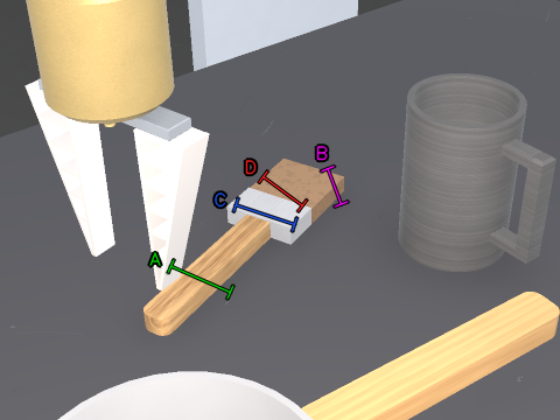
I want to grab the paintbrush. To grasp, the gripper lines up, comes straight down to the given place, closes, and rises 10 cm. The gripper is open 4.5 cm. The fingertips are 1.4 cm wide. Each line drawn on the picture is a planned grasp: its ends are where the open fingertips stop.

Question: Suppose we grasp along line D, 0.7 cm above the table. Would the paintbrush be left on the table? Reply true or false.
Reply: true
